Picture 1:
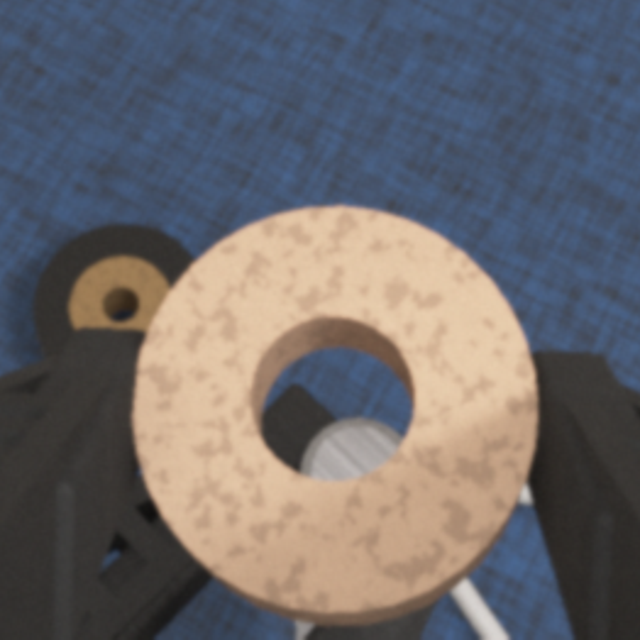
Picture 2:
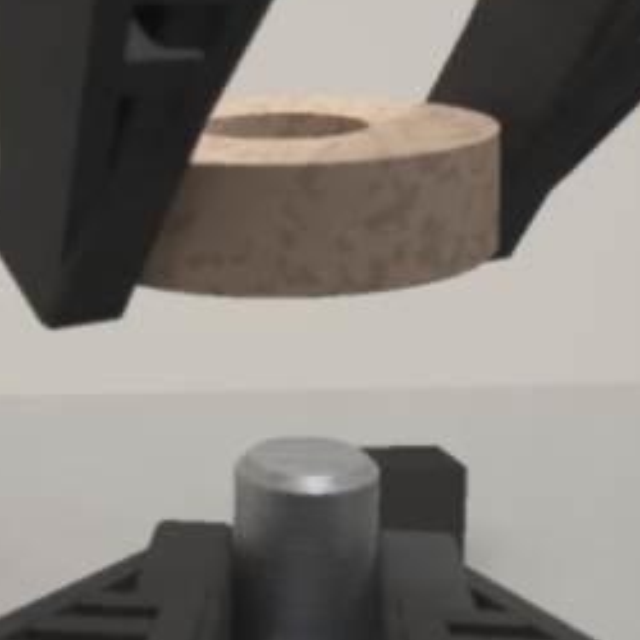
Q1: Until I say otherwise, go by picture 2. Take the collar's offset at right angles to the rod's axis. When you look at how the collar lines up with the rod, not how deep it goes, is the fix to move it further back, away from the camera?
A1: Yes

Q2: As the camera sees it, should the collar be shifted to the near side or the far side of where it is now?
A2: the far side

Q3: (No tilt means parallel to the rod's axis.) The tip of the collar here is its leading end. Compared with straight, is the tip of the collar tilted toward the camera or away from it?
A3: The tip is tilted 2° away from the camera.

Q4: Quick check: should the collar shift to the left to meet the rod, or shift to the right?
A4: It should shift to the right.

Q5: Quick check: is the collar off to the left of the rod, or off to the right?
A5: It's off to the left.

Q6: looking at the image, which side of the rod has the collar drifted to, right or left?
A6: left

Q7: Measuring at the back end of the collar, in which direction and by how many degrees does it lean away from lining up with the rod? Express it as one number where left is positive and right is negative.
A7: +2°

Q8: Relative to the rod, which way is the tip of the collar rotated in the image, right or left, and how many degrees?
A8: Right, 2 degrees
